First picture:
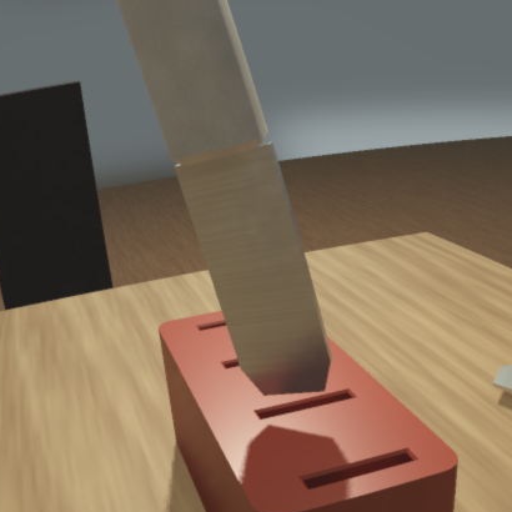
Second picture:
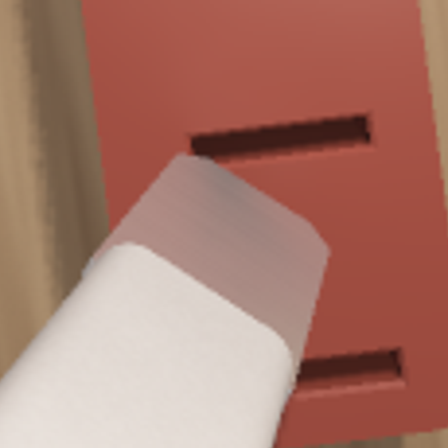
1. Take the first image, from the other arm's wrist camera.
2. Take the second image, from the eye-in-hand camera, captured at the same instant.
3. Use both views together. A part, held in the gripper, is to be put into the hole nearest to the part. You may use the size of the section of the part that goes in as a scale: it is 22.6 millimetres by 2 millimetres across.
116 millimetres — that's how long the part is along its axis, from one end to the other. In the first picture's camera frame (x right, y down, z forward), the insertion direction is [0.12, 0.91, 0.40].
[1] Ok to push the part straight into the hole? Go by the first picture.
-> Not yet. Swing the part's back end 11° right, pivoting on its tip. Turn it 37° counterclockwise, as seen from its back end. Move the part 3 mm right and 6 mm to the far side. Then guide it straight in.
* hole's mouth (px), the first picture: [305, 403]
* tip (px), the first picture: [294, 392]
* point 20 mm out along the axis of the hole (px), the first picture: [300, 329]
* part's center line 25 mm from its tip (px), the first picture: [266, 297]
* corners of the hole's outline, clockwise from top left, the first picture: [256, 411], [347, 390], [354, 396], [261, 418]
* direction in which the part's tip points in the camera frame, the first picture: [0.30, 0.87, 0.39]
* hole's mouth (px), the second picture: [280, 142]
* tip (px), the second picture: [256, 193]
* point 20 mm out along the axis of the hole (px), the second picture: [294, 176]
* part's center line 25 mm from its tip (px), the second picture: [231, 241]
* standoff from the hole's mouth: 6 mm
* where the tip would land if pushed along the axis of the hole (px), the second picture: [253, 181]
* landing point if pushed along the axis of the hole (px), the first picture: [295, 416]
